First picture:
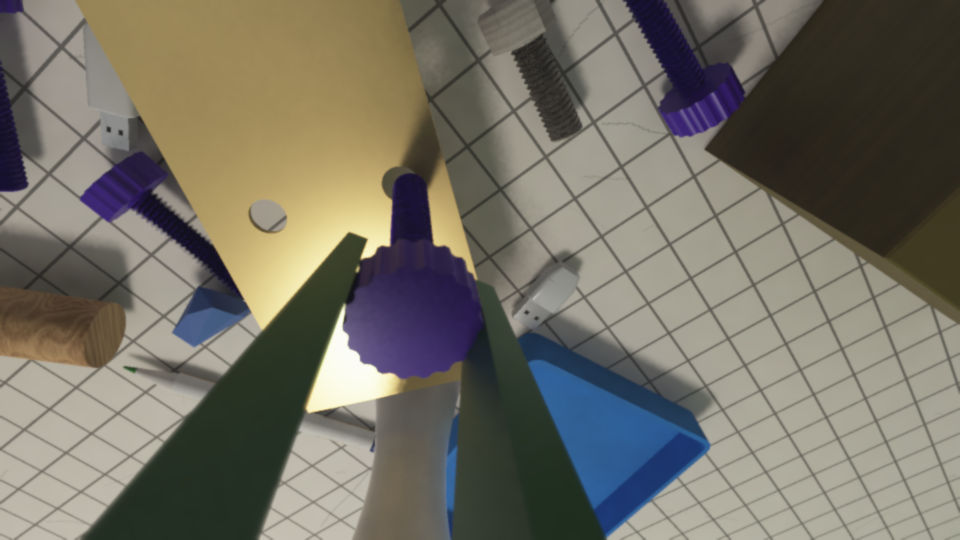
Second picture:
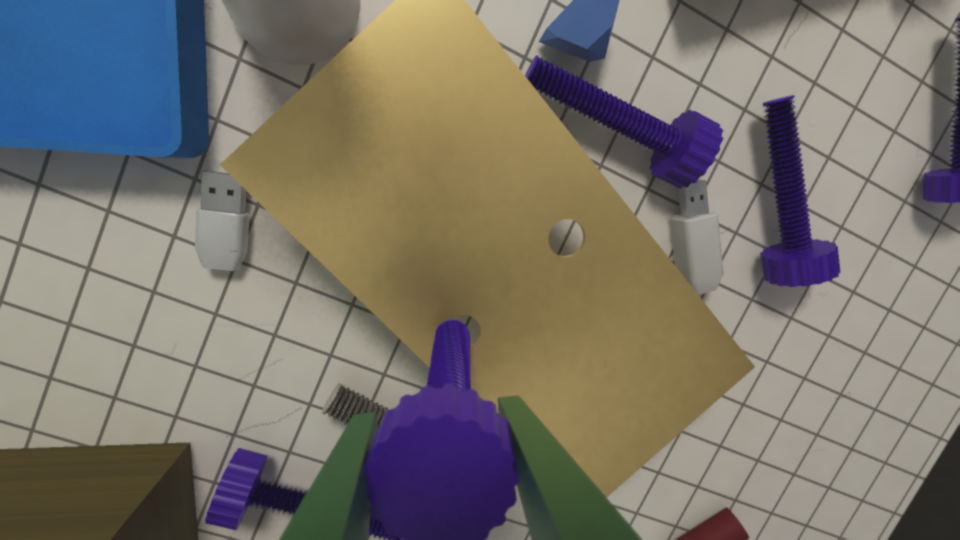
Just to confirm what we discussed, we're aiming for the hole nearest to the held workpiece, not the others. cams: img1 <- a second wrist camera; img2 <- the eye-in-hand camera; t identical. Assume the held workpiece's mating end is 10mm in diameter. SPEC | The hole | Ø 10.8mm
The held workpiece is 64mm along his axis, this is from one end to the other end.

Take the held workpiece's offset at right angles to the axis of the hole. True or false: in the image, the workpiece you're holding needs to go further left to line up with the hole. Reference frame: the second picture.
False

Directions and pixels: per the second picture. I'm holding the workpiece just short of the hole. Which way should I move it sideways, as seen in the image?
Right.

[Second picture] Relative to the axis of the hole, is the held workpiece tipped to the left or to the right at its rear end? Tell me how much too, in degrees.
Left, 6°
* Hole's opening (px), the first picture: (400, 184)
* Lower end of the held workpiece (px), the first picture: (410, 188)
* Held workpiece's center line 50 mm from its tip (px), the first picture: (412, 282)
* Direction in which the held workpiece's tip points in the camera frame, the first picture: [-0.15, -0.50, 0.85]
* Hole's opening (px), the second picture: (462, 332)
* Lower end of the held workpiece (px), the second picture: (452, 335)
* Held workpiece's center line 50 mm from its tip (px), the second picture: (445, 433)
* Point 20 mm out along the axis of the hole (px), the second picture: (469, 360)
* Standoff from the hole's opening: 0.6 mm
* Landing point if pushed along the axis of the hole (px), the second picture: (452, 334)
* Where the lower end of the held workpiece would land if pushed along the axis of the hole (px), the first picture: (410, 188)

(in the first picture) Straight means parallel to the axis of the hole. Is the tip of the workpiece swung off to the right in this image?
No.

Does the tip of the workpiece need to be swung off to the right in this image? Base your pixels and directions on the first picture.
Yes.
